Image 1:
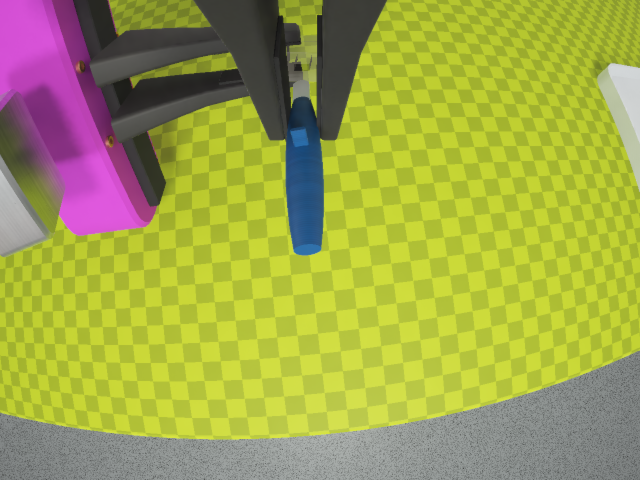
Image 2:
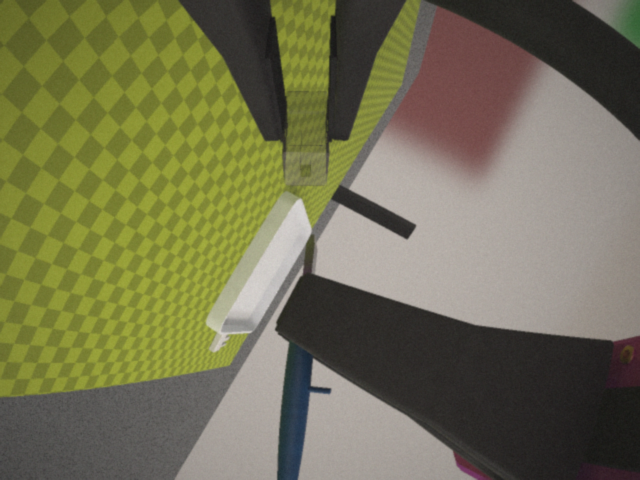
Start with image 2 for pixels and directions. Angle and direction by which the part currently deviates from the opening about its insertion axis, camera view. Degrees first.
9° counterclockwise

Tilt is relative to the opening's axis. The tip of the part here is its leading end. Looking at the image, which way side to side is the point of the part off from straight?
Right

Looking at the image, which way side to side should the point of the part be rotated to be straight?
Left

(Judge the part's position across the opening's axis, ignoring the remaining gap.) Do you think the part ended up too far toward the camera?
No

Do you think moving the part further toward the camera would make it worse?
No

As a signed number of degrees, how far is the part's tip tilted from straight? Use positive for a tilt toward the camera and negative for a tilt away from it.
+6°

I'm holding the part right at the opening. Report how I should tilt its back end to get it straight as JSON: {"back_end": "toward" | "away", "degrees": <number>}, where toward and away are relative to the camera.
{"back_end": "toward", "degrees": 6}

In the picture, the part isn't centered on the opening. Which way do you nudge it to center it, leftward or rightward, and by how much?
Leftward, 2.0 mm

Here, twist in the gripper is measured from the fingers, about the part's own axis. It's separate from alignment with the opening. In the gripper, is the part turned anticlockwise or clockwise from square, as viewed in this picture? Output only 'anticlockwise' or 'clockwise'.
anticlockwise

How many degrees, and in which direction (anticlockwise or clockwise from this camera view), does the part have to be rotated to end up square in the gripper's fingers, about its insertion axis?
9°, clockwise

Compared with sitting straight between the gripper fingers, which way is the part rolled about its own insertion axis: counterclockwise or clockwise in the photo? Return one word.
counterclockwise
